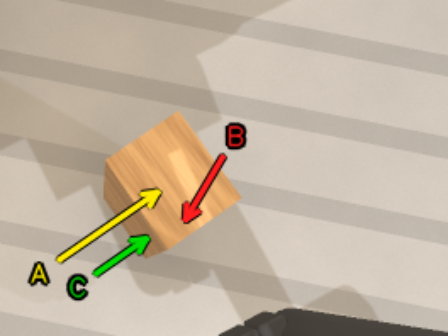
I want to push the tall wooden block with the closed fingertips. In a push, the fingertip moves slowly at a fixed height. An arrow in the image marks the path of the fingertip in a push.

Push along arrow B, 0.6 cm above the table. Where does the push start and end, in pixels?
From [222, 156] to [185, 219]

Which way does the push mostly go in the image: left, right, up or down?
down

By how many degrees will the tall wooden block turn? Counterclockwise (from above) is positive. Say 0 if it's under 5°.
-27
